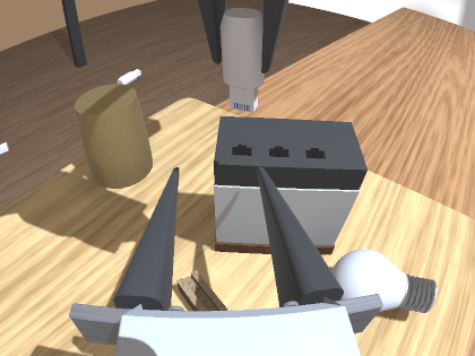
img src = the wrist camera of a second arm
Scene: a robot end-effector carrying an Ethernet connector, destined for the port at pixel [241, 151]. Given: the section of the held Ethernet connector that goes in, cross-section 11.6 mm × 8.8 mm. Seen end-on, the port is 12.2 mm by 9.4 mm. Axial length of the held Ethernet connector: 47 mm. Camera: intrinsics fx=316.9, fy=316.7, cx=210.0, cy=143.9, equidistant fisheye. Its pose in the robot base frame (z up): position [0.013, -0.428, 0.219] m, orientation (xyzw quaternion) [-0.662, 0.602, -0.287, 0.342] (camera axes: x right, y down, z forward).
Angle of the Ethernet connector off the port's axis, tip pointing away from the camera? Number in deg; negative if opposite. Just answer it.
2

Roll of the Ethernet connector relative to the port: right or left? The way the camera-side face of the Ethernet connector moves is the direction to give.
left

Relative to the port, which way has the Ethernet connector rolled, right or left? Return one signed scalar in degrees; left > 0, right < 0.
17

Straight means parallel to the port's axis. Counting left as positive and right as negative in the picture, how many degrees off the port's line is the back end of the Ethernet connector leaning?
2°

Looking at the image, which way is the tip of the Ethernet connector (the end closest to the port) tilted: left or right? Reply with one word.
right

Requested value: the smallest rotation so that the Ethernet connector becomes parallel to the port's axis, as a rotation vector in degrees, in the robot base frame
[2, 2, 0]

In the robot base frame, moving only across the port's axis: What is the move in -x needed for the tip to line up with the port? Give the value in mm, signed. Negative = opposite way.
-16.7

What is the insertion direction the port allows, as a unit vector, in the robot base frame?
[0.09, 0.00, -1.00]

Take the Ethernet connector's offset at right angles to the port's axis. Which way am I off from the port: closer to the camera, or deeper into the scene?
Closer to the camera.

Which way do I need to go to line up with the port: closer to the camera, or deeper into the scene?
Deeper into the scene.

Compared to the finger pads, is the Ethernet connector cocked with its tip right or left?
right

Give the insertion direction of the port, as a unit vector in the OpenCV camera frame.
[0.04, 0.74, 0.67]

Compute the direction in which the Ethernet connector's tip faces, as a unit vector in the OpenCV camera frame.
[0.07, 0.72, 0.68]

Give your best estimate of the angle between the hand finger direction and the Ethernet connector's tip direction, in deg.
3°

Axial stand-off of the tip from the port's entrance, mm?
44.7 mm

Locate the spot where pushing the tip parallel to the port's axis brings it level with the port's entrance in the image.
x=241, y=171

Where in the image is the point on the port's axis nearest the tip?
x=243, y=88

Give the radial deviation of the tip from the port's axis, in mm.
16.8 mm
